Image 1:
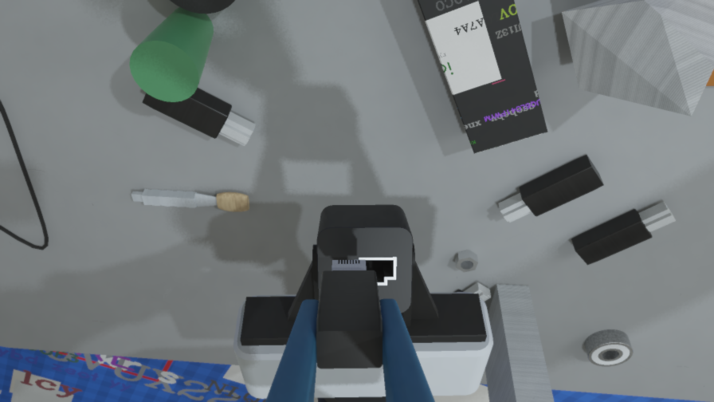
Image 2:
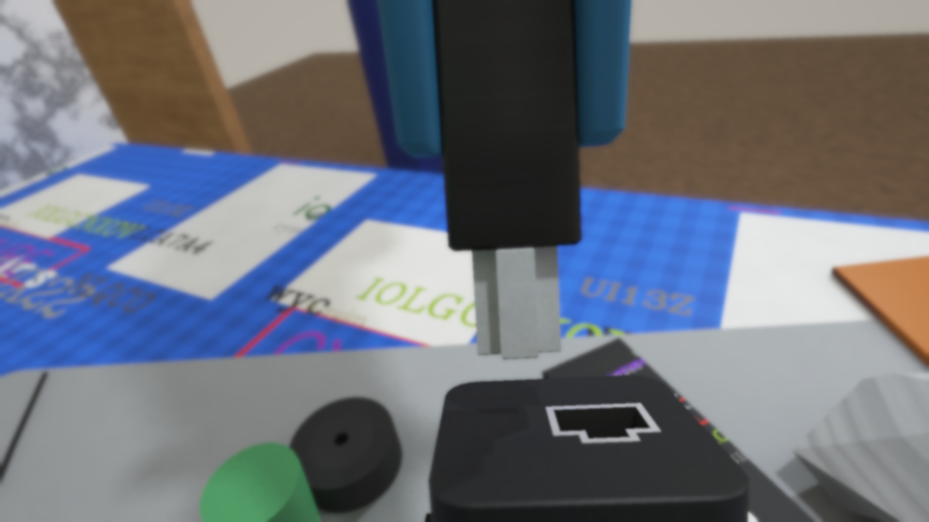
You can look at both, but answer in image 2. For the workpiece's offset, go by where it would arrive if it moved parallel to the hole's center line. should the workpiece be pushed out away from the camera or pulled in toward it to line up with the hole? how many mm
pulled in toward the camera, 2.8 mm

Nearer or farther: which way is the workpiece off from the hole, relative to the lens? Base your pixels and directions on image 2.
Farther

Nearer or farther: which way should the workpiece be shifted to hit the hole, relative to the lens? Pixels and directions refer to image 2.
Nearer

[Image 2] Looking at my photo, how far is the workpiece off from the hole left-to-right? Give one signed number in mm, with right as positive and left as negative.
-11.1 mm

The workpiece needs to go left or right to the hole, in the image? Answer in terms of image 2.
Right

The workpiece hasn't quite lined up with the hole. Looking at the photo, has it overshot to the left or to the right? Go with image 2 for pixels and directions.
It has overshot to the left.
